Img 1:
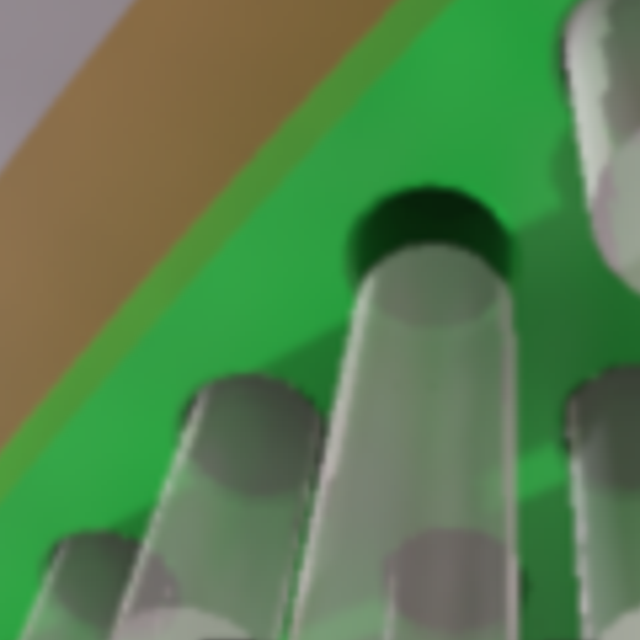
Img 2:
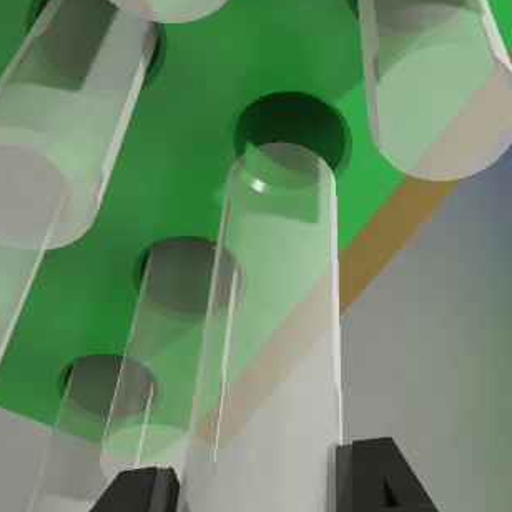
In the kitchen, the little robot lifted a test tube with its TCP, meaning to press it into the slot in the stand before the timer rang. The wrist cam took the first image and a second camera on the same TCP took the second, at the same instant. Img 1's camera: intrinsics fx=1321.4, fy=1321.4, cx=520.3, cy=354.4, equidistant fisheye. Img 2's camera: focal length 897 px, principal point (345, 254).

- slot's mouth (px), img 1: (432, 262)
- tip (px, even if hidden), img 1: (435, 312)
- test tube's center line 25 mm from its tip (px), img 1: (422, 438)
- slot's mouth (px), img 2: (289, 145)
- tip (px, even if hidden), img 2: (281, 186)
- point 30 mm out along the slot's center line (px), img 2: (283, 255)
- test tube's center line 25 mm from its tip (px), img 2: (275, 289)
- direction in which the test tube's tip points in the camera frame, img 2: [-0.02, -0.61, 0.79]
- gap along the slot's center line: 12 mm
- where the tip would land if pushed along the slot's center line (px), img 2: (284, 145)
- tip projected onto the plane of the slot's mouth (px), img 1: (440, 263)
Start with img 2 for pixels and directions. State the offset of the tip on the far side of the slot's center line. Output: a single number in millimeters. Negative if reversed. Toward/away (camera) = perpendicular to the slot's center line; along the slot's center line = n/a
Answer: 0
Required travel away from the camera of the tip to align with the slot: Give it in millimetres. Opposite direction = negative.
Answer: 0
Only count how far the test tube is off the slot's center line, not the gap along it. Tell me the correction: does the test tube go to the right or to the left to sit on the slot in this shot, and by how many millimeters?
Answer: To the right, 1 millimeter
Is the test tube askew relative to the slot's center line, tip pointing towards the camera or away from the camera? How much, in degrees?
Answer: 0 degrees
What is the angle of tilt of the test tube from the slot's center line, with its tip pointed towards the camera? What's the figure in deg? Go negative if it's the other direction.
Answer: 0
